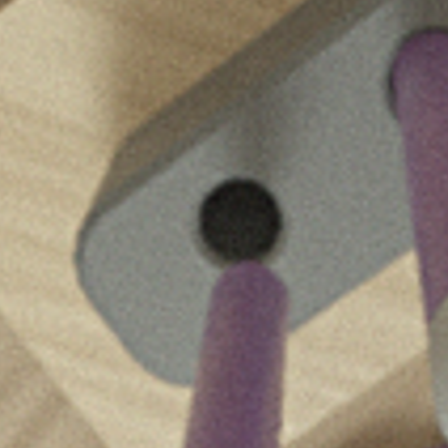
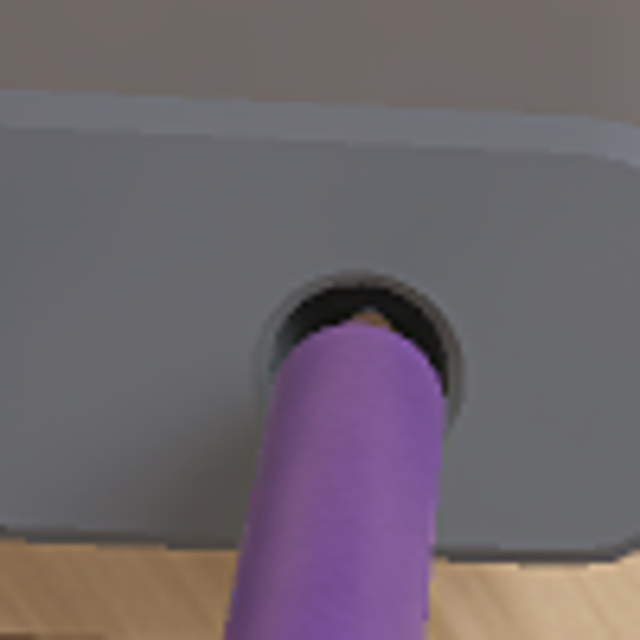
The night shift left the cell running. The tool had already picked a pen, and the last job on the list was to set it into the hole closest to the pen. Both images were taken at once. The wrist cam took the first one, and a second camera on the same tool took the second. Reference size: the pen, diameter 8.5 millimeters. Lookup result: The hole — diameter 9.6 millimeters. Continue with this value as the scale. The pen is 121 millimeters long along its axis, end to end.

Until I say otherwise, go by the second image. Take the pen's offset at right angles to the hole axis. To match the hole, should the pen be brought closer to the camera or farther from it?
Farther

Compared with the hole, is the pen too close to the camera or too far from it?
Too close

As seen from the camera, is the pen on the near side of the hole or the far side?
near
